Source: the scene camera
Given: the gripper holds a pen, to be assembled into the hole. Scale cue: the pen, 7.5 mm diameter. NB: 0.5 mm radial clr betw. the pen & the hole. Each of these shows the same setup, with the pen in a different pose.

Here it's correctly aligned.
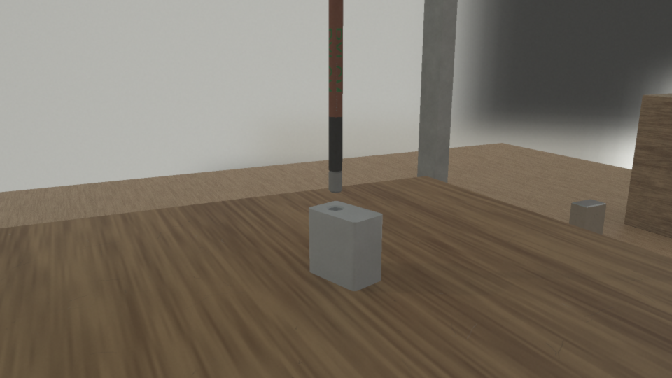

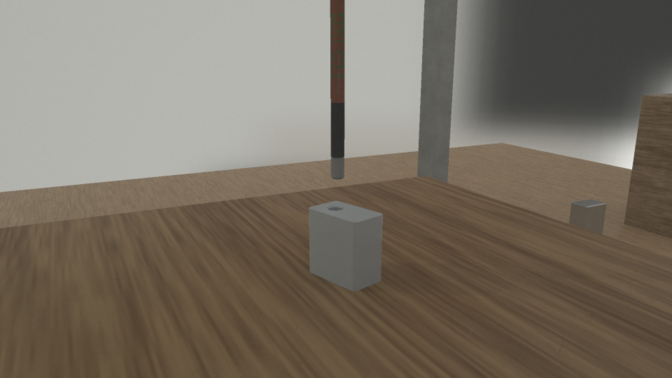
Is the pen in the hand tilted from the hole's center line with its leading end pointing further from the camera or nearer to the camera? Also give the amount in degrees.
0°
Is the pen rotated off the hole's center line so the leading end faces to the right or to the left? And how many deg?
0°
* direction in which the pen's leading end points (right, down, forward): [0.01, 0.97, 0.25]

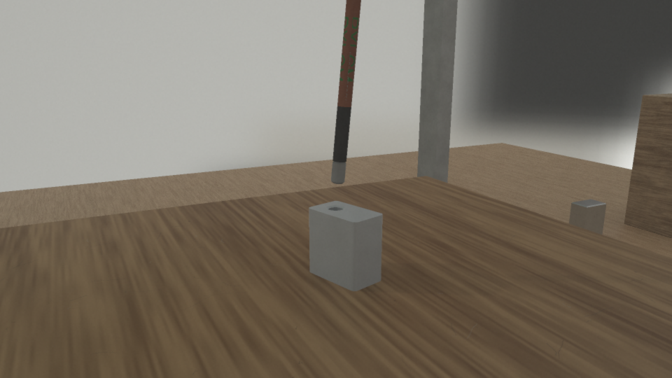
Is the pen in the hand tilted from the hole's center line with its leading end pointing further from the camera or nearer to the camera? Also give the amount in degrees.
1° nearer
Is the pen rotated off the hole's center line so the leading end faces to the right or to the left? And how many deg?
5° left
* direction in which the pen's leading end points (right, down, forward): [-0.08, 0.97, 0.24]

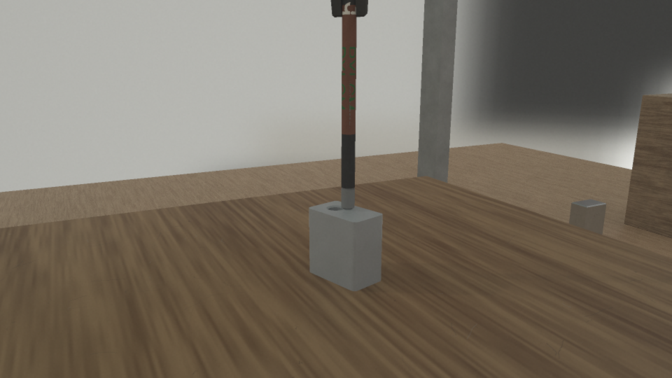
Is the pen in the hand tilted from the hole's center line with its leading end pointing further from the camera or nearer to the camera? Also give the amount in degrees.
0°
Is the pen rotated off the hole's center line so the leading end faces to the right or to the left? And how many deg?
0°
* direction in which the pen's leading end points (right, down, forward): [0.00, 0.97, 0.25]

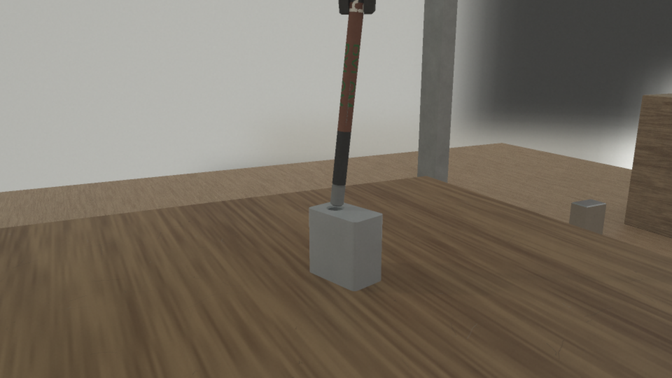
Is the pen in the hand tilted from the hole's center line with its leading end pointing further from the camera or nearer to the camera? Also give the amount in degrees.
1° further
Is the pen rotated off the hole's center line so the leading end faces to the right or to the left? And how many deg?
5° left
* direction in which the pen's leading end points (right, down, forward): [-0.09, 0.96, 0.27]
